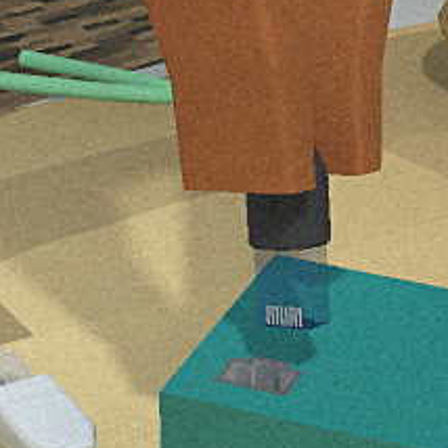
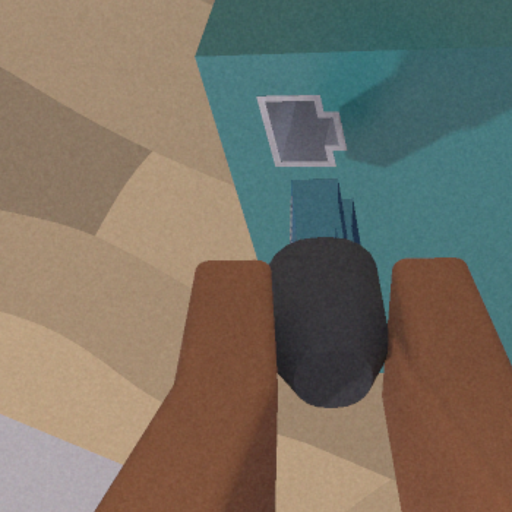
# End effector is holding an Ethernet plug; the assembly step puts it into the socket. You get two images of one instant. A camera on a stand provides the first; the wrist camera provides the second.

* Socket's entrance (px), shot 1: (258, 376)
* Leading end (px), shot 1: (294, 324)
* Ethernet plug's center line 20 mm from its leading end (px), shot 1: (288, 217)
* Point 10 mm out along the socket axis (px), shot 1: (259, 330)
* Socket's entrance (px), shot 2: (297, 131)
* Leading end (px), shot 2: (313, 212)
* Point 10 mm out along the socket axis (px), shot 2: (284, 181)
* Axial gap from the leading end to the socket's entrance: 11 mm
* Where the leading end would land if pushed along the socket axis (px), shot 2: (325, 159)
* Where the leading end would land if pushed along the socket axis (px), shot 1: (292, 374)
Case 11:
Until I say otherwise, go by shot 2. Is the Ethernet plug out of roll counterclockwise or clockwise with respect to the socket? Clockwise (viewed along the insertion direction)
Clockwise
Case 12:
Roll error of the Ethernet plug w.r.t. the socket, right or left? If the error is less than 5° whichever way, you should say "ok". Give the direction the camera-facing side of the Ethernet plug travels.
Right
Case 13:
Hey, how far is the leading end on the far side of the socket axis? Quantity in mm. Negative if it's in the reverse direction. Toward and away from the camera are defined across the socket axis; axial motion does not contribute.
4
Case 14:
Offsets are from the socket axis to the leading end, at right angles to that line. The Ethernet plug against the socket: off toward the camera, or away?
away
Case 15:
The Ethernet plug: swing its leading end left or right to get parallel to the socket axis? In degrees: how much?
Right, 11°
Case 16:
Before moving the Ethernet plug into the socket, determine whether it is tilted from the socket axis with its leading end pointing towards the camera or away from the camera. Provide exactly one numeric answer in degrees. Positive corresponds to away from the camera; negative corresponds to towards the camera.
15
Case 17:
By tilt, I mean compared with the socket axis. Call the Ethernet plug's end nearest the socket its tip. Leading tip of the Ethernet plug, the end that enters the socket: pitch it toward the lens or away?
Toward the lens
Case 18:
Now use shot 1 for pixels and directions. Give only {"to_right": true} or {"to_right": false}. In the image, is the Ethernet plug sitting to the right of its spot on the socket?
{"to_right": true}
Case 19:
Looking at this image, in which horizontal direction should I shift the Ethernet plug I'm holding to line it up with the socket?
To the left.
